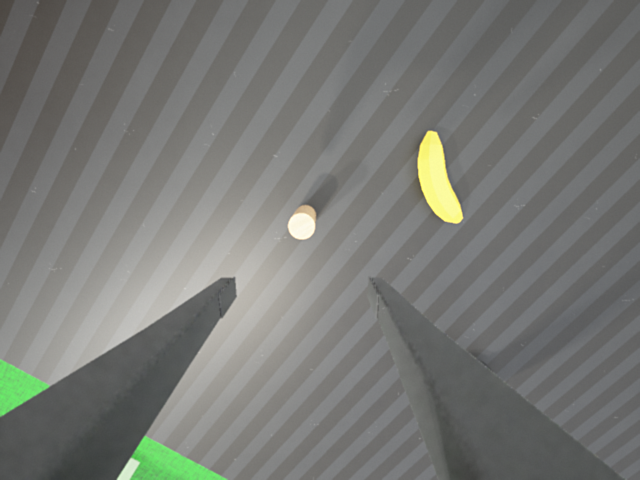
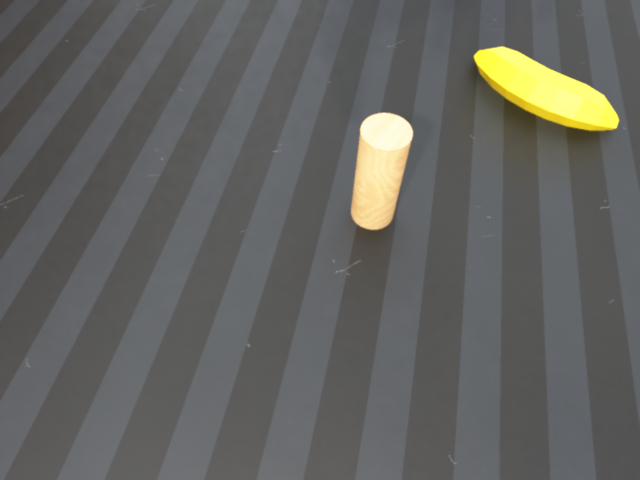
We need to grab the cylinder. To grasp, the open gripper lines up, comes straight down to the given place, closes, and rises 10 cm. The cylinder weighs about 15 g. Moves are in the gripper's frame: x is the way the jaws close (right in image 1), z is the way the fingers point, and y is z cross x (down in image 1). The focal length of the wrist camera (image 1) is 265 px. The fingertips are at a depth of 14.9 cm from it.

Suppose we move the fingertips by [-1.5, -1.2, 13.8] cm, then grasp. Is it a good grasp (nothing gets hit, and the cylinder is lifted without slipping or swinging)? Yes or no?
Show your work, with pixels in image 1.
Open fingertips: [261, 221] and [331, 221]
Their height above the table: 1.2 cm
Way in: clear.
The fingers overlap it by 4.7 cm from their tips.
Width at the pads: 2.2 cm
Once gripped, the pads press on it head-on.
Weight: about 15 g
Center of mass: [303, 220], 0.5 cm horizontally from the middle of where it's gripped
The pads can hold that.
Answer: Yes
